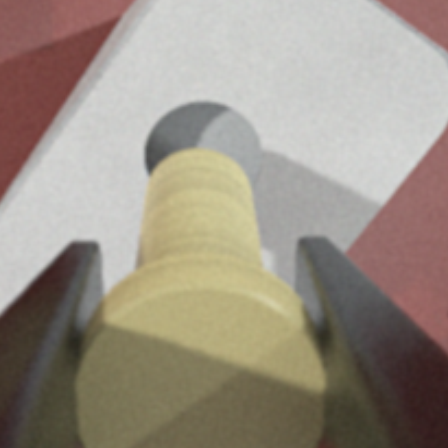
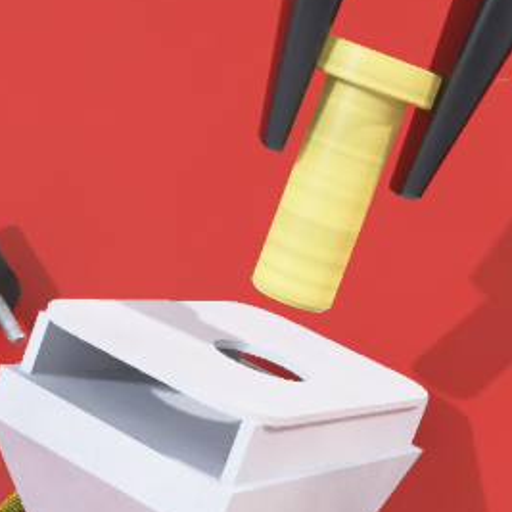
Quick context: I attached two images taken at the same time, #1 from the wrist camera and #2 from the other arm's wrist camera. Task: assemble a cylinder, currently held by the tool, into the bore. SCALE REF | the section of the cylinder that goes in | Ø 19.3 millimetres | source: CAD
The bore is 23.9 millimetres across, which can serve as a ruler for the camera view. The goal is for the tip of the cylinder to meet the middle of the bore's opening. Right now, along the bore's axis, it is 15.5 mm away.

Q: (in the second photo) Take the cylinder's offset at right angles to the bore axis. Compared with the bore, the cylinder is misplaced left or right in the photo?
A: Right
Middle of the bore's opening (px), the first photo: [203, 158]
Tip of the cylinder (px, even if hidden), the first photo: [198, 195]
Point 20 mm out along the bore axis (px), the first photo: [204, 198]
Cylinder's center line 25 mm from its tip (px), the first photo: [199, 260]
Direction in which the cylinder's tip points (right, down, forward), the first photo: [-0.02, -0.20, 0.98]
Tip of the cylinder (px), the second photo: [289, 298]
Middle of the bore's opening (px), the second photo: [262, 360]
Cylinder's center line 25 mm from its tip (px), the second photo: [327, 196]
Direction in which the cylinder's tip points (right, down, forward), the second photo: [-0.35, 0.93, 0.13]
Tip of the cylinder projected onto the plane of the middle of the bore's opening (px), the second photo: [265, 360]
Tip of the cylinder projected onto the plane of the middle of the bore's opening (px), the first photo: [197, 164]
